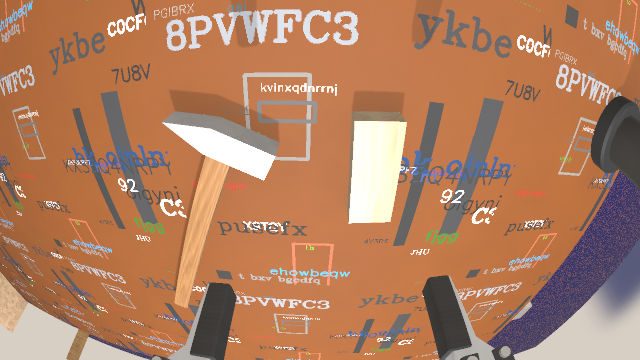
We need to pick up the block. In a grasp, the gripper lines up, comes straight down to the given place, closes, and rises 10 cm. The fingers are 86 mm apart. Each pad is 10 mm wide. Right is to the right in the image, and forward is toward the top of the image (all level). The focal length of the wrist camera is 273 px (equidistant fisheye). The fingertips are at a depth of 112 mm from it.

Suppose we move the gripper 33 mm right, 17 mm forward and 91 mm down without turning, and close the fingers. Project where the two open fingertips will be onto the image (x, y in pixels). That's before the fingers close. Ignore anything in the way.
[311, 157] and [435, 154]

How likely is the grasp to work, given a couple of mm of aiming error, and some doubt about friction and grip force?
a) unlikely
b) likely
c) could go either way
a
